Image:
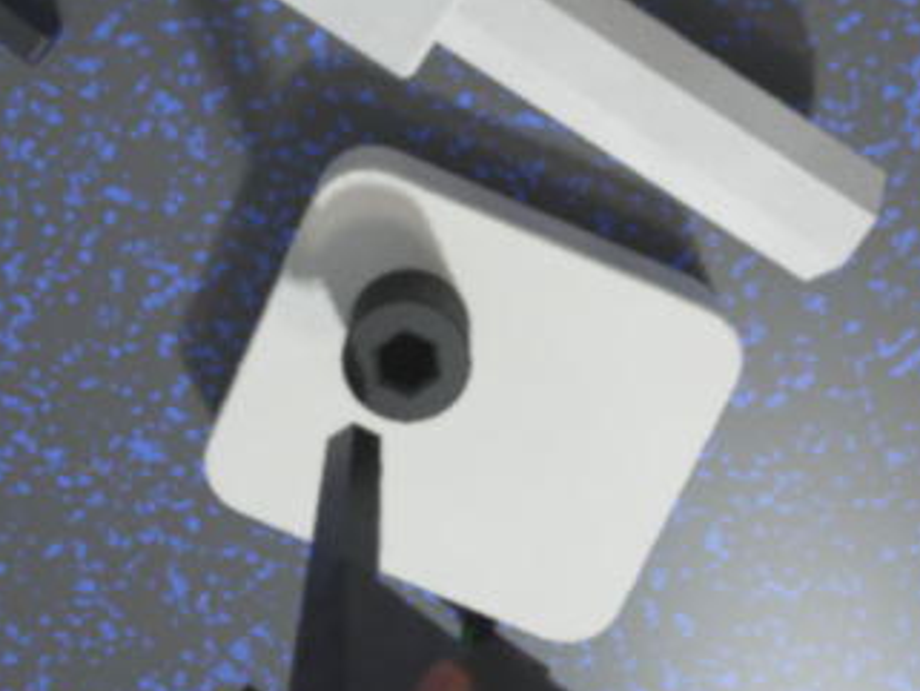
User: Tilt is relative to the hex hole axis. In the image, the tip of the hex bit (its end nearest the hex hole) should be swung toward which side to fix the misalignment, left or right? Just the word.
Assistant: right
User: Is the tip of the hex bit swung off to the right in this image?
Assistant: No.
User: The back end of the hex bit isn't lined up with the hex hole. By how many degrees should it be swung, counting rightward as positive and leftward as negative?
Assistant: -2°
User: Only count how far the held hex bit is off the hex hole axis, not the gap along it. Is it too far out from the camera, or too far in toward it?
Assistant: Too far out from the camera, 12.1 mm.
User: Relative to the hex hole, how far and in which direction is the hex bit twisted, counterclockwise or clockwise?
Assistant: It's twisted 5° clockwise.
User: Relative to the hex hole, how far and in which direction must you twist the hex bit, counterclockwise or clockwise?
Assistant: Twist it 5° counterclockwise.
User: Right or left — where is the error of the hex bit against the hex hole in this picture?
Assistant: Left
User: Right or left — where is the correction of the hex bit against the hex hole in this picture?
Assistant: Right
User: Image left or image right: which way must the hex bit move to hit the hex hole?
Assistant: Image right
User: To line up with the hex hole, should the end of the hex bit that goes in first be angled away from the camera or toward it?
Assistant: toward
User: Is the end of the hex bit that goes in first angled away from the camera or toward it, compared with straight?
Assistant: away
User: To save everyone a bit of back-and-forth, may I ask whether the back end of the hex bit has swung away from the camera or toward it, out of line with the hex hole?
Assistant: Toward
